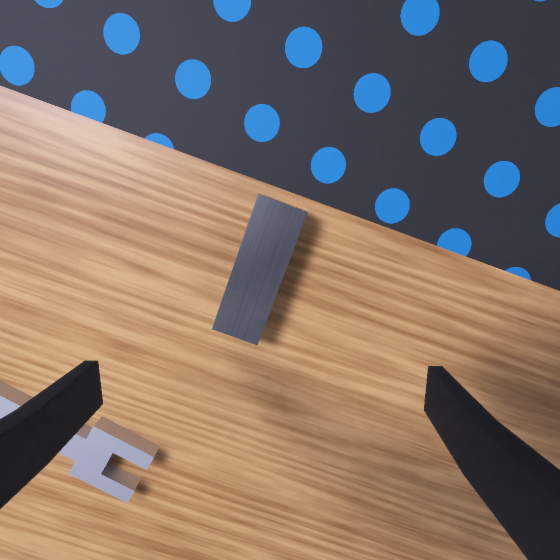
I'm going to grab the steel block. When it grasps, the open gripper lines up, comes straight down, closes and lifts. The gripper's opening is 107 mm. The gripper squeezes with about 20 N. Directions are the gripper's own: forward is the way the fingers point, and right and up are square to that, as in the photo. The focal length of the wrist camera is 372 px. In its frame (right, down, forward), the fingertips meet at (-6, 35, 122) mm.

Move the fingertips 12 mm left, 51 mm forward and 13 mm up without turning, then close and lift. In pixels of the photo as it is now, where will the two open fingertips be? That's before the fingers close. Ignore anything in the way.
(129, 302) and (362, 304)

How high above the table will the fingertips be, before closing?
19 mm

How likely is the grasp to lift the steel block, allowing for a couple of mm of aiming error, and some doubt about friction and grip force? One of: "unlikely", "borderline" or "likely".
unlikely
